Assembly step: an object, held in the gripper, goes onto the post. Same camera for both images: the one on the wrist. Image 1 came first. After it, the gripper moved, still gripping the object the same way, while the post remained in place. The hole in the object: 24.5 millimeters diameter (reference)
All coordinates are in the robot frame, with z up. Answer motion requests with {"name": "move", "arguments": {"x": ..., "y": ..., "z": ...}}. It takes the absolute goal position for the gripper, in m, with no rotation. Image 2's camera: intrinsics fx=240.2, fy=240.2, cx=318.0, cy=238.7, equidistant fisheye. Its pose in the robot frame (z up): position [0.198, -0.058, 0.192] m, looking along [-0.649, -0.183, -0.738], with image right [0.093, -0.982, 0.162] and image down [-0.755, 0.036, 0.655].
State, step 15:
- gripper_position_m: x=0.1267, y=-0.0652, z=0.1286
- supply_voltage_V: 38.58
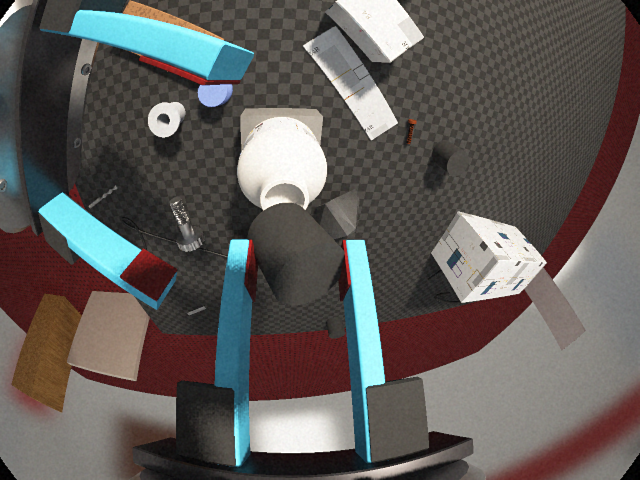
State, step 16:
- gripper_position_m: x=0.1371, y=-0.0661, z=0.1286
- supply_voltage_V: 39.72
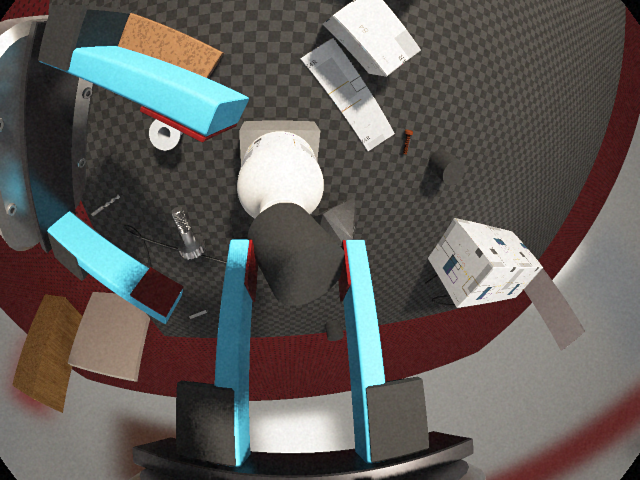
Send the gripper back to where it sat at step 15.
{"name": "move", "arguments": {"x": 0.1267, "y": -0.0652, "z": 0.1286}}
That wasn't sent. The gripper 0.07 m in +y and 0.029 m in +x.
{"name": "move", "arguments": {"x": 0.1661, "y": 0.0039, "z": 0.1286}}
